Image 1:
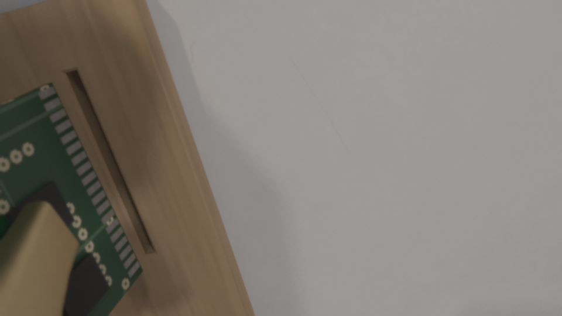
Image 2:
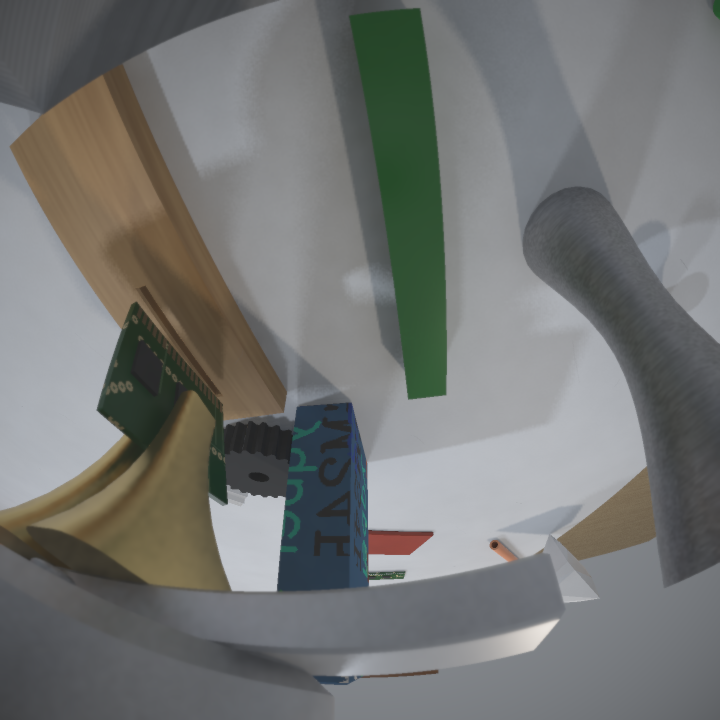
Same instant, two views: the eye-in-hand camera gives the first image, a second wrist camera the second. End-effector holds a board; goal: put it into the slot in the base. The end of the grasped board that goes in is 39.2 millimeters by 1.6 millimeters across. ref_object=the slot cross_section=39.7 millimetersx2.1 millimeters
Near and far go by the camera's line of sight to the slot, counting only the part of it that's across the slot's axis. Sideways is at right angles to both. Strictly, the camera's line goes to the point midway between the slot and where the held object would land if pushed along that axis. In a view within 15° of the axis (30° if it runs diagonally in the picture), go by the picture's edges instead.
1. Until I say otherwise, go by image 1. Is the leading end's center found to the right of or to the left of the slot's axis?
left
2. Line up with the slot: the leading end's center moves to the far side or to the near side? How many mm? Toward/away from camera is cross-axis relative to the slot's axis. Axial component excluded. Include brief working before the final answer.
Image 1: leading end at (98, 184), slot at (113, 171)
Image 2: leading end at (180, 359), slot at (182, 347)
Let g be the gap along the axis, d the offset away from image 1's camera, and s the offset to the right in image 1
s ≈ -0.9 mm
In image 1 it looks 3.3 mm out along the axis: 0.53 g + 0.85 d + 0.01 s = 3.3
In image 2 it looks 2.8 mm out along the axis: 0.77 g - 0.64 d - 0.01 s = 2.8
Solving: g = 4.5 mm, d = 1.1 mm
So: 1.1 mm to the near side
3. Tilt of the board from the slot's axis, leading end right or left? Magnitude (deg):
11° right
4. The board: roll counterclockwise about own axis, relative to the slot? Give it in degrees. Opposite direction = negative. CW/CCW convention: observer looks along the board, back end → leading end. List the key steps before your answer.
Across its leading end, its midline runs from (49, 83) to (140, 270)
Matched to the slot, that would run from (53, 82) to (136, 270)
So it's rolled about 3° counterclockwise
So: +3
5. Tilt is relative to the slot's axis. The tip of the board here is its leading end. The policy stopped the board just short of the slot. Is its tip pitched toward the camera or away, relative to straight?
Its tip is pitched toward the camera.
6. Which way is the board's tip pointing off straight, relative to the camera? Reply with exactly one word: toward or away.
toward
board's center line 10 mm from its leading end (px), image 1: (62, 214)
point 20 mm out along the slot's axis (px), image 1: (72, 230)
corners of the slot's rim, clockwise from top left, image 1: (64, 73), (75, 70), (154, 254), (145, 256)
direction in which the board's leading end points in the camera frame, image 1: [0.26, -0.45, 0.85]
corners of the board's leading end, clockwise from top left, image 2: (131, 304), (137, 301), (222, 403), (218, 405)
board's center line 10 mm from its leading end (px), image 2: (177, 388)
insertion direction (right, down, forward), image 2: [0.00, -0.71, 0.70]
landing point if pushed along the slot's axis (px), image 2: (186, 347)
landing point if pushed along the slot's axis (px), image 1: (106, 173)
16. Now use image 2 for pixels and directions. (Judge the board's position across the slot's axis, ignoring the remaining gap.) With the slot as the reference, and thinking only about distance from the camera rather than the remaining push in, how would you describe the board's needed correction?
Further from the camera
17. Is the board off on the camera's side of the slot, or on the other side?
the camera's side
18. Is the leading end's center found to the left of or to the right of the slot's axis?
right
